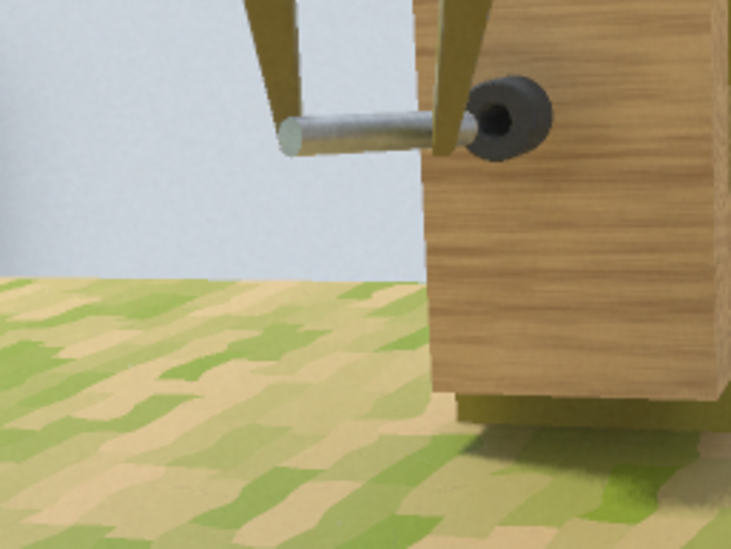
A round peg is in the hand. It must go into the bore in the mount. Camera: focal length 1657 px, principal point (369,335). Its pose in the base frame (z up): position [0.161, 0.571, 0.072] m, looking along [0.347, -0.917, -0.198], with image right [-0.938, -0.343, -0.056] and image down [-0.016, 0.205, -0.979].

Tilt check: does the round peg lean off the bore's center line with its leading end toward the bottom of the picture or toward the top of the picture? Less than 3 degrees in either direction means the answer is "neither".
down

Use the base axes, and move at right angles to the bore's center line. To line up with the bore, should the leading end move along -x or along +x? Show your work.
Move toward the bottom of the picture ≈ 0.1 mm, along [-0.26, 0.00, -0.97]
Move to the far side ≈ 6.8 mm, along [0.97, 0.00, -0.26]
x: 0.1 × -0.26 + 6.8 × 0.97 = 6.6 mm
So: +x

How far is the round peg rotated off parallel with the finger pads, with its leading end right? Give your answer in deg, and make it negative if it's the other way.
52

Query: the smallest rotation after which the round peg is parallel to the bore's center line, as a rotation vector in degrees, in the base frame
[-3, 0, 31]

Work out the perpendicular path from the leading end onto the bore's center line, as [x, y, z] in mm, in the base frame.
[6.5, 0.0, -1.9]

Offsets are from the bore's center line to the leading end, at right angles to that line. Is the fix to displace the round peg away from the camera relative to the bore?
Yes

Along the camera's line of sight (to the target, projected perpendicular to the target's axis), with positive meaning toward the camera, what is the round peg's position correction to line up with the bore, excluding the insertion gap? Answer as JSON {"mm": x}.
{"mm": -6.8}

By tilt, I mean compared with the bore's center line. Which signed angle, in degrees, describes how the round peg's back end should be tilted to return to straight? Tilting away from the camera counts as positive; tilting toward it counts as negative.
-30°

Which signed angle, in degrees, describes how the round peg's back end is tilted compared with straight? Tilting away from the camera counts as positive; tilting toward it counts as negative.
+30°

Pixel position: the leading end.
(472,127)

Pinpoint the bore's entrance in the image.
(494,121)

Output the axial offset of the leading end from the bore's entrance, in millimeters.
32.7 mm

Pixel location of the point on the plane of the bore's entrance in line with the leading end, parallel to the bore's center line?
(537,107)
